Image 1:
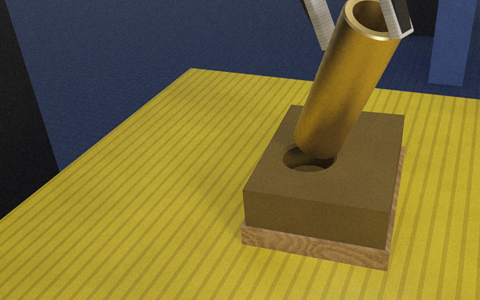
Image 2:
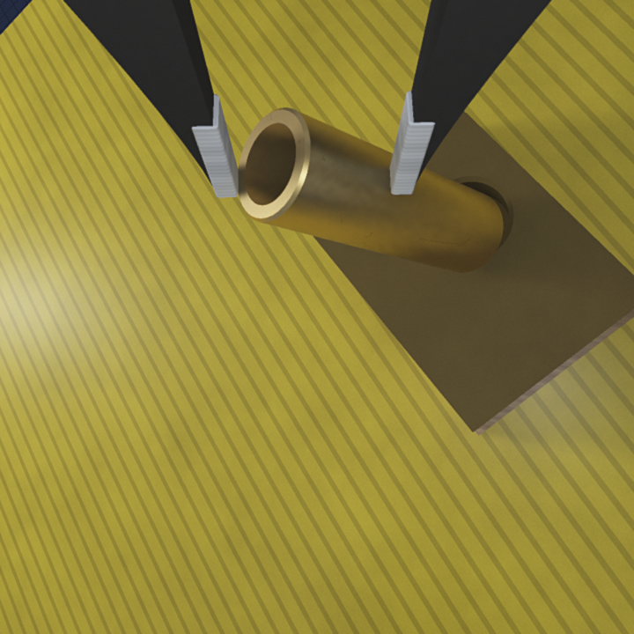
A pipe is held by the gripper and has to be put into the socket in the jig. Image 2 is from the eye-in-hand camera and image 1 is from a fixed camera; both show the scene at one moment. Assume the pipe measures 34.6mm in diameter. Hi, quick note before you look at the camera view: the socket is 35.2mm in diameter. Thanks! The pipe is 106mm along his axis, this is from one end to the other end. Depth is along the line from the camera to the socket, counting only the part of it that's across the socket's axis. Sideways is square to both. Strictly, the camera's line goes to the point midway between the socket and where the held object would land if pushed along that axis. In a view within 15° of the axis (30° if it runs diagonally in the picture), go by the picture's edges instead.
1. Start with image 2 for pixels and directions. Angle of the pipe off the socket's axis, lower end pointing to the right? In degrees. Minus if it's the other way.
24

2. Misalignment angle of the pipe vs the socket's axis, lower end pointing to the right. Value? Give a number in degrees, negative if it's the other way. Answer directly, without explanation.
24

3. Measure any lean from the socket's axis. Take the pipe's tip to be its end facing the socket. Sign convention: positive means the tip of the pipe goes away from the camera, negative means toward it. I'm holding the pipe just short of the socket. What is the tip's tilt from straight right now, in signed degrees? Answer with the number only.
-10

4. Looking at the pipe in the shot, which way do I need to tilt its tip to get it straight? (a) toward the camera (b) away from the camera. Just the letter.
b

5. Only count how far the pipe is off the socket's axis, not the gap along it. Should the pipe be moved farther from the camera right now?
Yes

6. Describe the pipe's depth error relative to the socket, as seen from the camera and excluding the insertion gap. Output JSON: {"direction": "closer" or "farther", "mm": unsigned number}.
{"direction": "closer", "mm": 8.6}

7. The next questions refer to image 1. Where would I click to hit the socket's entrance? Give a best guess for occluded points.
[308, 156]

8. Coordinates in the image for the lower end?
[318, 138]

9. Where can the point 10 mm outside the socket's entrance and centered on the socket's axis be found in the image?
[308, 143]

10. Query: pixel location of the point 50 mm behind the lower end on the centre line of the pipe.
[341, 89]

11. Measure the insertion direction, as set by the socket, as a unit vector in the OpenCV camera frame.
[0.07, 0.85, 0.52]

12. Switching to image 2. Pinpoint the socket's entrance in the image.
[467, 218]

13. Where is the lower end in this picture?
[465, 232]

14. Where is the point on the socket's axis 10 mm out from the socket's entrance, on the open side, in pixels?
[464, 212]

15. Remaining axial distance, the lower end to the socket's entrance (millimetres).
10.7 mm

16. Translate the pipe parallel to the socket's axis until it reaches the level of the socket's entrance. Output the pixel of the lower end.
[468, 238]

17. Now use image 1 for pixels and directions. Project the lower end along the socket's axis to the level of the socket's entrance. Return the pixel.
[318, 151]

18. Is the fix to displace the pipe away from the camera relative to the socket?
No

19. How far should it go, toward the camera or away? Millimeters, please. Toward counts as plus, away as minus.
+6.0 mm
